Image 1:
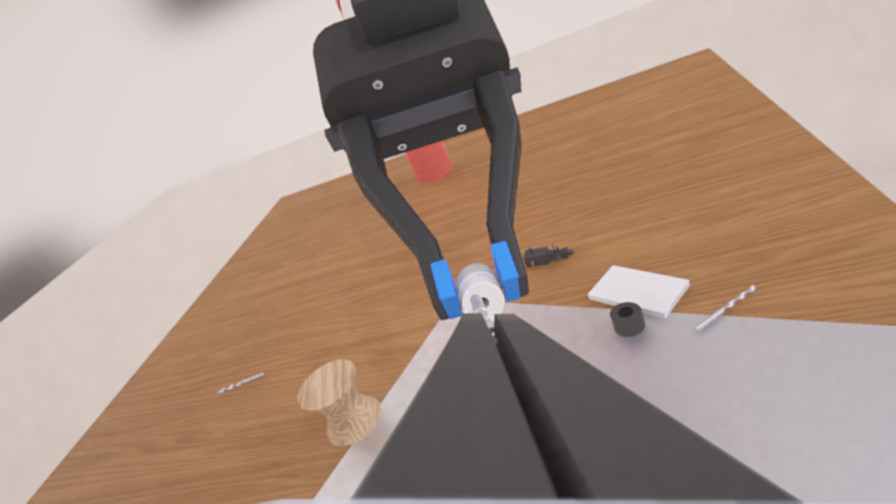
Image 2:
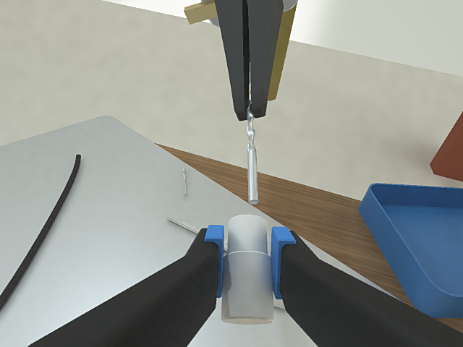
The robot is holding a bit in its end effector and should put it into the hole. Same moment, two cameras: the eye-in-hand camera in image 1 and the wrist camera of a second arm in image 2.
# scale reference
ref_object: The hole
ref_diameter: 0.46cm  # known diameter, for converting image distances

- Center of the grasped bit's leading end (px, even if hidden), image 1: (475, 299)
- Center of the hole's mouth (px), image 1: (483, 303)
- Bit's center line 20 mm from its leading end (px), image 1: (479, 310)
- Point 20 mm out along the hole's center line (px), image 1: (488, 316)
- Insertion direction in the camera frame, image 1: [0.00, -0.15, 0.99]
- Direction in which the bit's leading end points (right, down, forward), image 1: [-0.01, -0.11, 0.99]
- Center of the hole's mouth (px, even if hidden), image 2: (247, 221)
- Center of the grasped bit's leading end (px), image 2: (253, 202)
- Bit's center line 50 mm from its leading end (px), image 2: (250, 110)
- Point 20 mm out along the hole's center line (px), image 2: (247, 180)
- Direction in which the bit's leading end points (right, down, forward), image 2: [0.00, 0.87, -0.49]
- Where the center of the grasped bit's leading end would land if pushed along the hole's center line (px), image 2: (253, 218)
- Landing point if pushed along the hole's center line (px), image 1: (474, 295)
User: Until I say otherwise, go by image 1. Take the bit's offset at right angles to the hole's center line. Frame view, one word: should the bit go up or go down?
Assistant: down
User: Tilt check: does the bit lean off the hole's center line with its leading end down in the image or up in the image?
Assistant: Down
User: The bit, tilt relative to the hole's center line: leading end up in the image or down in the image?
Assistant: Down
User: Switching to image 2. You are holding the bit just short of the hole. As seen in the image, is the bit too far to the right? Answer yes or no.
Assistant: Yes
